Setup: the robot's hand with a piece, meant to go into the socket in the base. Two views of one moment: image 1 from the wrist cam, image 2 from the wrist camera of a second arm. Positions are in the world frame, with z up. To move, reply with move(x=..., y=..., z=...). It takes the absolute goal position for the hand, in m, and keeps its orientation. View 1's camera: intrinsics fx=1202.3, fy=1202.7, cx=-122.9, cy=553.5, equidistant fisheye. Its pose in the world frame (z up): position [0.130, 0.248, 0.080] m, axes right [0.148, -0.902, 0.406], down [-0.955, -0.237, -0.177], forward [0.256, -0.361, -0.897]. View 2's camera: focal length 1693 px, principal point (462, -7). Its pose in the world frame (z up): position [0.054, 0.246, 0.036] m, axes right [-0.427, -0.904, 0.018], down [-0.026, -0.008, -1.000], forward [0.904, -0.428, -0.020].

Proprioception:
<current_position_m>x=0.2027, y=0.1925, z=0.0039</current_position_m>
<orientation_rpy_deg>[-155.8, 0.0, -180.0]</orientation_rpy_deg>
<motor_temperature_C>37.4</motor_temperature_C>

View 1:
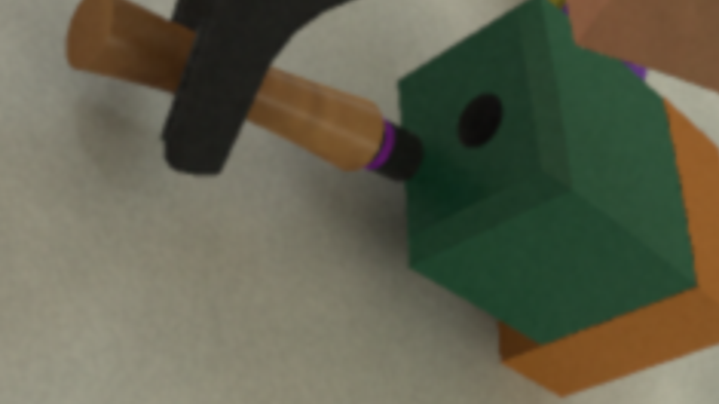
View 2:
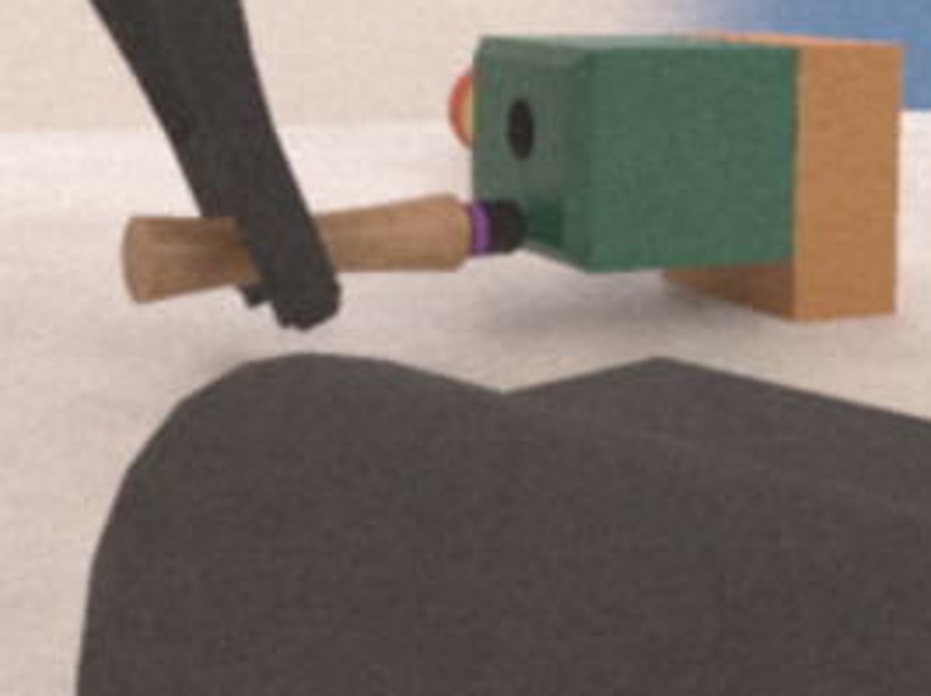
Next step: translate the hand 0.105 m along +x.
move(x=0.3077, y=0.1925, z=0.0039)
